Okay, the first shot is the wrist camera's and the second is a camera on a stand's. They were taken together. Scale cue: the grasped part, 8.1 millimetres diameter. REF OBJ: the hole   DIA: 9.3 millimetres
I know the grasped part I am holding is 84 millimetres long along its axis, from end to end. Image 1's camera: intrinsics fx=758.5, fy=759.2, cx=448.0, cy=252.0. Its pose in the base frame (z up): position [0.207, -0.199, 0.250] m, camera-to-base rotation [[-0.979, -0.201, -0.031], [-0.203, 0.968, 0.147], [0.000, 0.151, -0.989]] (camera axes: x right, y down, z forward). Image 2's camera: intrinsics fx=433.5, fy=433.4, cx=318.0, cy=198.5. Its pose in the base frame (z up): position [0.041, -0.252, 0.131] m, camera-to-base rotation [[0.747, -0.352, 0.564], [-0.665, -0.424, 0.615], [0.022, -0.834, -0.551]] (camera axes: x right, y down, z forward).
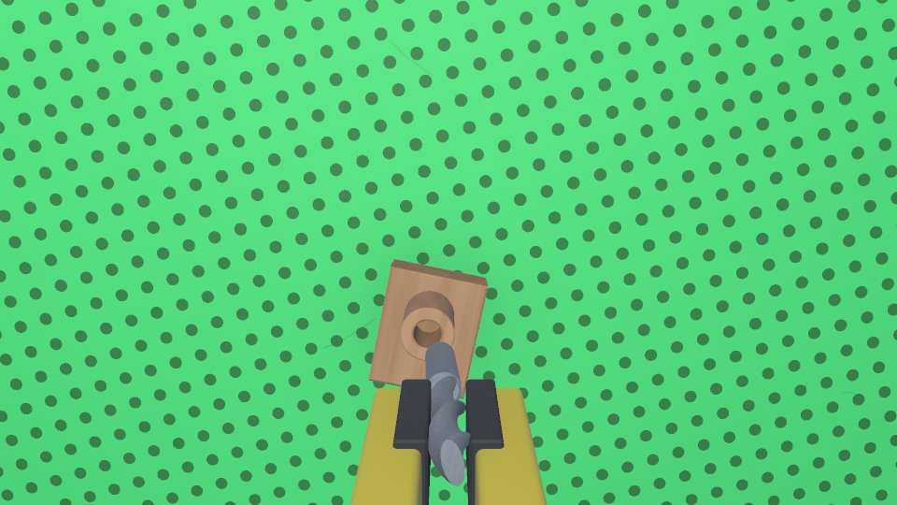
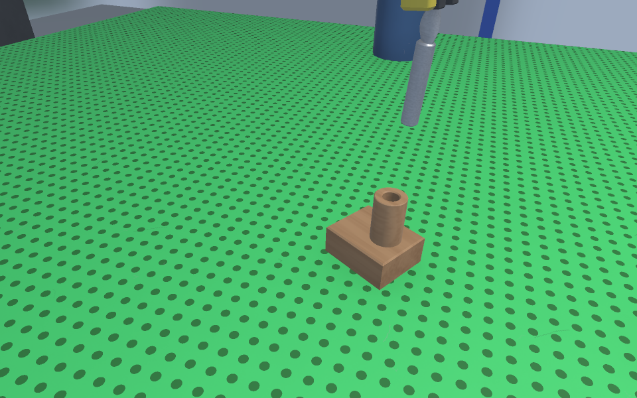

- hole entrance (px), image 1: [427, 334]
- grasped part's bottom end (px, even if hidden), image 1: [440, 355]
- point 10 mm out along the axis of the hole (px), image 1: [426, 342]
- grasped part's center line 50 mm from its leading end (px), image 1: [446, 406]
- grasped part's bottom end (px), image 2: [409, 123]
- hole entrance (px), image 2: [391, 196]
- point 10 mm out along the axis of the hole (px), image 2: [393, 179]
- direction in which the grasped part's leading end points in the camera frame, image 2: [-0.06, 0.79, 0.61]
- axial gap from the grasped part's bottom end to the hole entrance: 45.0 mm
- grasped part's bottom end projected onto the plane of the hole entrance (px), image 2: [397, 203]
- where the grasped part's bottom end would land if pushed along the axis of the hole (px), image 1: [441, 316]
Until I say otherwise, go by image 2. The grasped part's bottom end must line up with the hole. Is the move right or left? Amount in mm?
left, 3.6 mm
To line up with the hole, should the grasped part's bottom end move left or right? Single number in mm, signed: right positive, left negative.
-3.6
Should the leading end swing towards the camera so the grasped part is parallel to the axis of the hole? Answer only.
yes
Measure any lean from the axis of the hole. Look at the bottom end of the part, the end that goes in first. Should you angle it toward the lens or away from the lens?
toward
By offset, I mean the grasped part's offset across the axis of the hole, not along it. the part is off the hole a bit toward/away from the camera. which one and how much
toward, 6.8 mm
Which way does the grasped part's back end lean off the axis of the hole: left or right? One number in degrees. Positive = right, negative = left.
+3.3
